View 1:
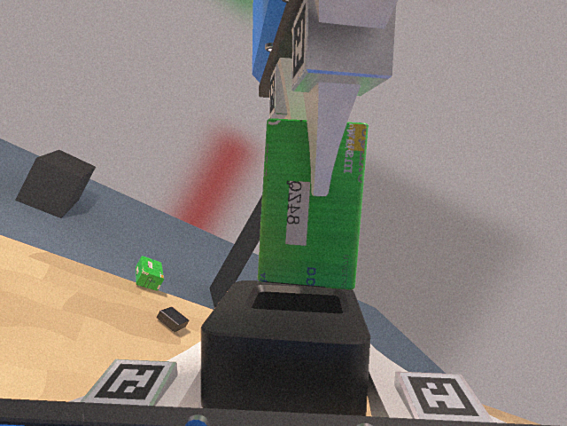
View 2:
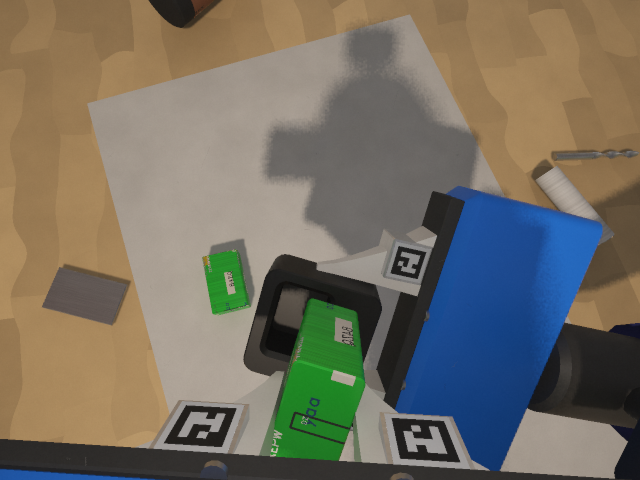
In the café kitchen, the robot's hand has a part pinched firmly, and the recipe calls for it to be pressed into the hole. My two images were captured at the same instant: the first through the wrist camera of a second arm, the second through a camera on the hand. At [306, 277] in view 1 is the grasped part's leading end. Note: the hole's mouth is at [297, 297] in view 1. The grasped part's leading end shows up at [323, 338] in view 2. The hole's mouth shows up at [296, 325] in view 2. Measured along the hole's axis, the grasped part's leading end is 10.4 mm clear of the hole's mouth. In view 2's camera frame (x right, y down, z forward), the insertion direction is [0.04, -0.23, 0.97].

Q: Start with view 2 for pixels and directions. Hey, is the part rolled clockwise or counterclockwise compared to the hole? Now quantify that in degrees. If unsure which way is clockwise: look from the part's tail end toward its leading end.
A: 0.1° clockwise

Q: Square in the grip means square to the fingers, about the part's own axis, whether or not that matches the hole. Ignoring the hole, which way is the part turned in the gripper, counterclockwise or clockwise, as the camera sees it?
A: It's turned clockwise in the gripper.

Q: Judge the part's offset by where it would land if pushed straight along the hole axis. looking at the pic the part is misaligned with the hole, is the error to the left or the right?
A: to the right

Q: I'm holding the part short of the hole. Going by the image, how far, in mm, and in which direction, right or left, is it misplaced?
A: 10.9 mm, right

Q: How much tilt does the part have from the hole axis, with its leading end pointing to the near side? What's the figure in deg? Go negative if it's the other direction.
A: -2.2
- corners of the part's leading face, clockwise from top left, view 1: [266, 267], [347, 274], [353, 290], [258, 281]
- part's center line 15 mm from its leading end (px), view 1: [309, 230]
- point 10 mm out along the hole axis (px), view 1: [298, 269]
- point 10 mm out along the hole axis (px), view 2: [294, 337]
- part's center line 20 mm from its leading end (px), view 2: [320, 365]
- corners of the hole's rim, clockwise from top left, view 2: [281, 284], [332, 298], [311, 364], [262, 351]
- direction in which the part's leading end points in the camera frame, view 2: [0.05, -0.19, 0.98]
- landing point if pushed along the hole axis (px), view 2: [323, 326]
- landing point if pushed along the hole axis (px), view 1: [305, 309]
